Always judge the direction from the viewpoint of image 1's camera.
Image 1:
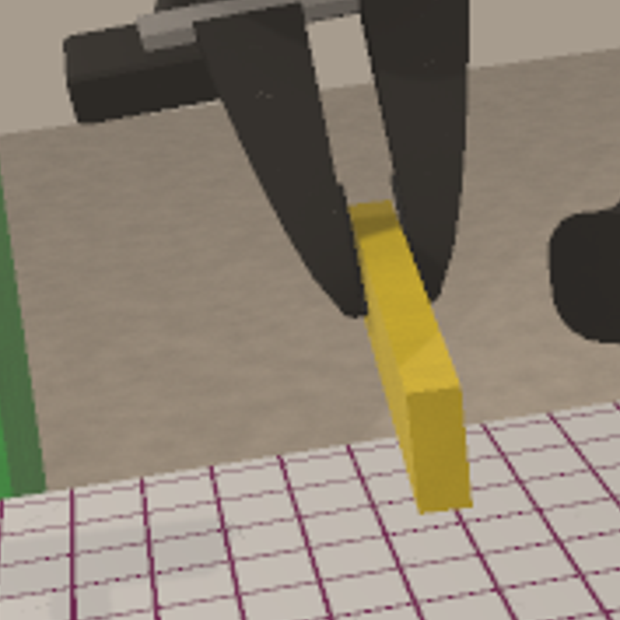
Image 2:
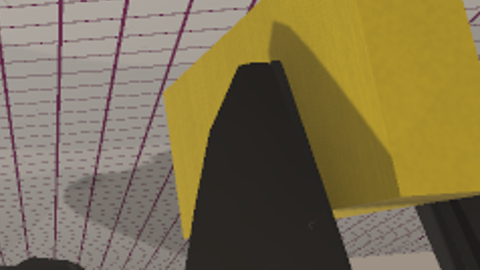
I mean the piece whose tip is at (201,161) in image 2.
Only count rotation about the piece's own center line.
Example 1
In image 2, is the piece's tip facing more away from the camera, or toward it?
away
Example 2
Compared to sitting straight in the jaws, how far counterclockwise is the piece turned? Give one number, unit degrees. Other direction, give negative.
-4
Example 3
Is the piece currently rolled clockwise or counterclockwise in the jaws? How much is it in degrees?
clockwise, 4°
